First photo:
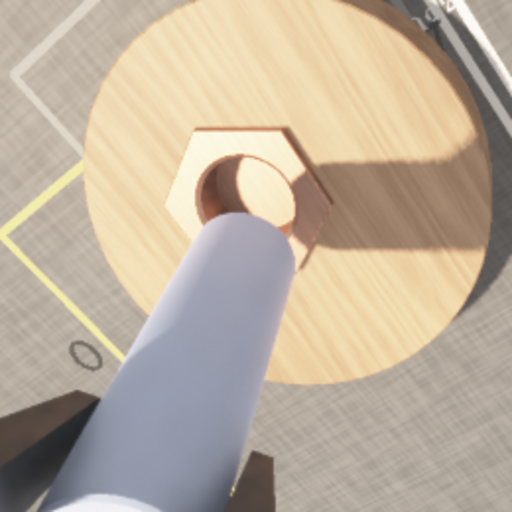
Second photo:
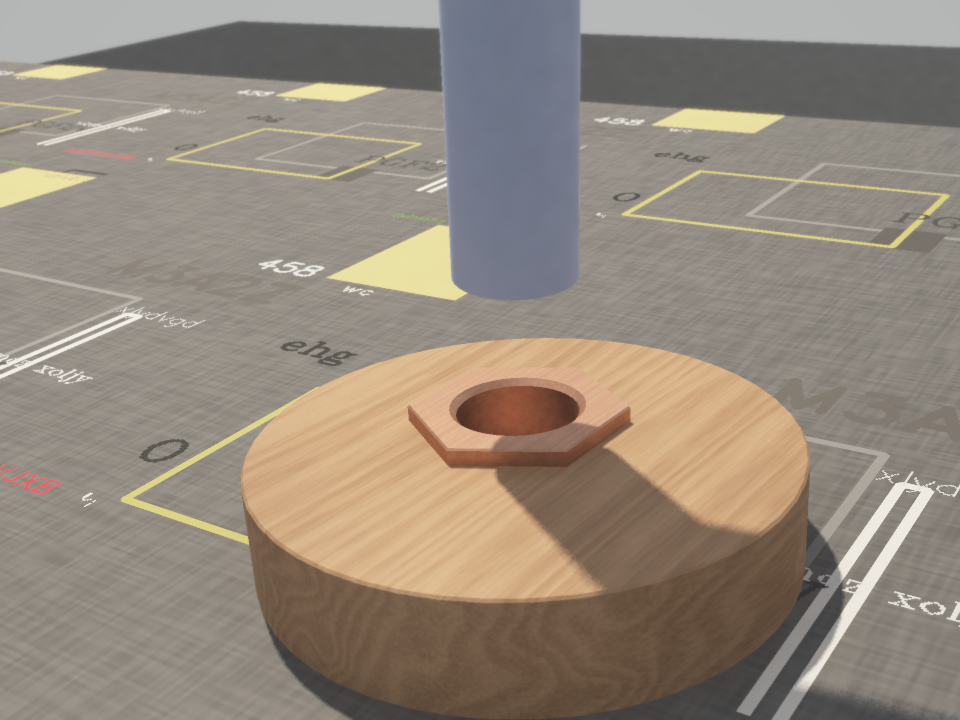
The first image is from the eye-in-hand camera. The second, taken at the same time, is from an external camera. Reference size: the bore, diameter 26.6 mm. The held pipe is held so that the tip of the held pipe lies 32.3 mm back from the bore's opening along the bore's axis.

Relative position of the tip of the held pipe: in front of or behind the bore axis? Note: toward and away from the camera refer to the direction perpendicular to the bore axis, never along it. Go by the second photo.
in front

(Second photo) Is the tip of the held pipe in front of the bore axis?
yes

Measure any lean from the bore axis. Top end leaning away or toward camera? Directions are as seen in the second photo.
toward

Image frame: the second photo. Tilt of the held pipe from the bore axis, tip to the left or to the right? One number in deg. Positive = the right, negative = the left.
-1

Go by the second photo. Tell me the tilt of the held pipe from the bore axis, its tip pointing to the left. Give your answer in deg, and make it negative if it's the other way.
1
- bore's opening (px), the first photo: (246, 206)
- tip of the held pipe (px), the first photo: (243, 261)
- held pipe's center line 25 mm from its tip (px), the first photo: (223, 310)
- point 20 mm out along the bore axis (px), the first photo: (226, 234)
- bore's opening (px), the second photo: (517, 405)
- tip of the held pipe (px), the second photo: (515, 274)
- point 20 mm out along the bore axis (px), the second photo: (512, 318)
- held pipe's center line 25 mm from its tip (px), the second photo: (512, 152)
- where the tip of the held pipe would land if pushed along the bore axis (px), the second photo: (522, 420)
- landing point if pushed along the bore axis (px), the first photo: (273, 213)

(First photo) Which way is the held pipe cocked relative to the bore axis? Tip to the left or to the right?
left
